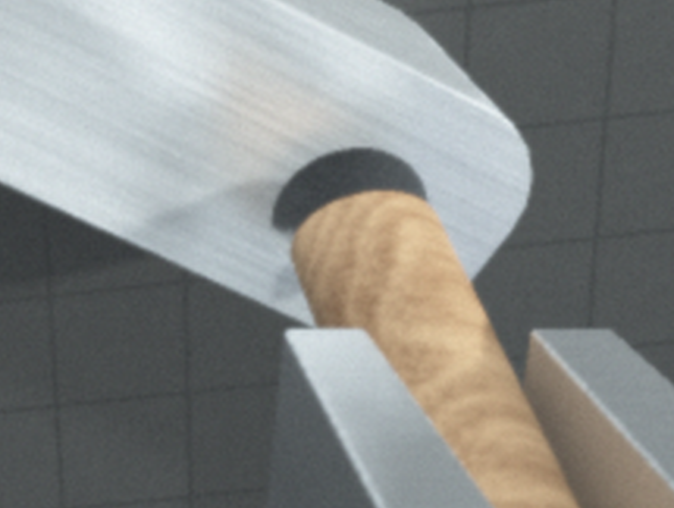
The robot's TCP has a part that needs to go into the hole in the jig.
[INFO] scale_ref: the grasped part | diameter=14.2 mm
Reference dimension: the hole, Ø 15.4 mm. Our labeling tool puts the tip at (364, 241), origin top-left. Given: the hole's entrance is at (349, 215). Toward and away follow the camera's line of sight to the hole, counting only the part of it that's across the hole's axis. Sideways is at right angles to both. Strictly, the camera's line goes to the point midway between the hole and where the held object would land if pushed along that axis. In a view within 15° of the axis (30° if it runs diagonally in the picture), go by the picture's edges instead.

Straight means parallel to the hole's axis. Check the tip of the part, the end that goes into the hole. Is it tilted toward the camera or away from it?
Toward the camera
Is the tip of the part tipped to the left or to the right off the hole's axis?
Right
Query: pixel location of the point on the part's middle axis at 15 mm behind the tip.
(421, 373)
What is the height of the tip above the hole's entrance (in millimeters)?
4.1
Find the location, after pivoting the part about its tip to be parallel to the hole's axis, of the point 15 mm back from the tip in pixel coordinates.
(429, 337)
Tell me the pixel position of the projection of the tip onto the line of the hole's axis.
(365, 238)
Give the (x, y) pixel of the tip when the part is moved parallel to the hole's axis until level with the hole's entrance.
(348, 218)
